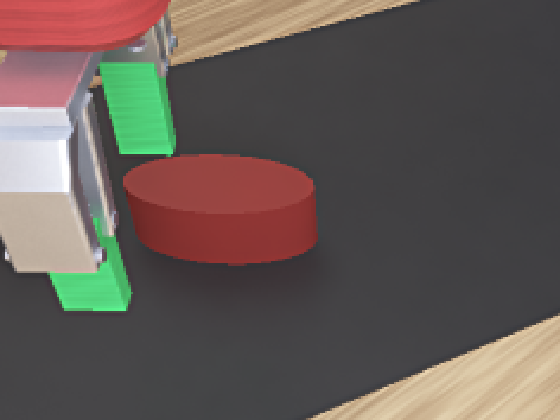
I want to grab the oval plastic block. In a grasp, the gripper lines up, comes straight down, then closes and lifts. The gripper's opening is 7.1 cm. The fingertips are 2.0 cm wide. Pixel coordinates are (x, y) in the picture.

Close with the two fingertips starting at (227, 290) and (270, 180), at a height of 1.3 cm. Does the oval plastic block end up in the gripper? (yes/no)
yes
